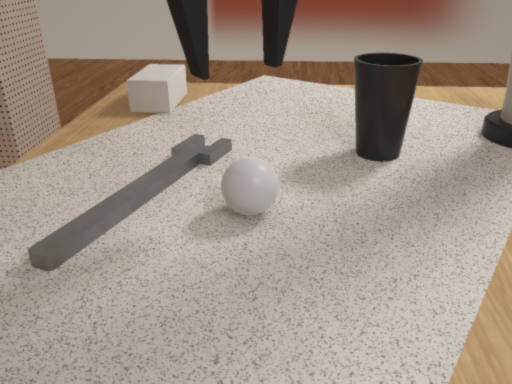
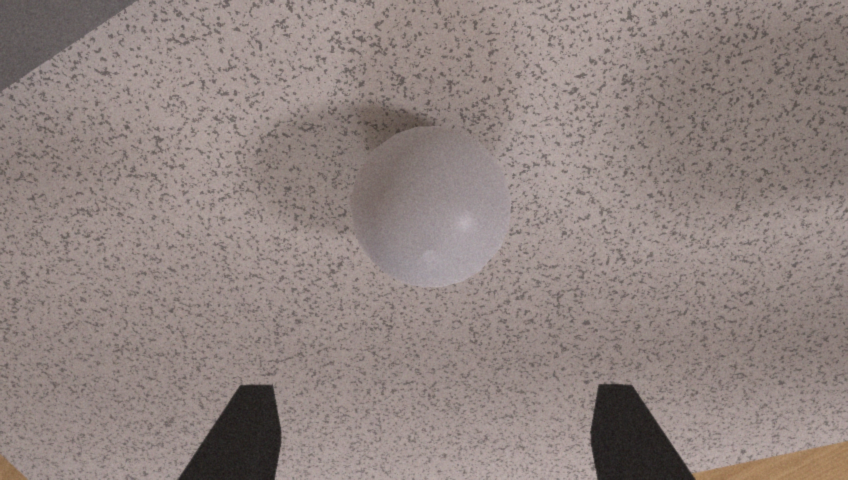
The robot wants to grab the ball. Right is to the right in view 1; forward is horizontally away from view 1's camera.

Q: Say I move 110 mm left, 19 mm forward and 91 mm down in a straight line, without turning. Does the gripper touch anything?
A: No
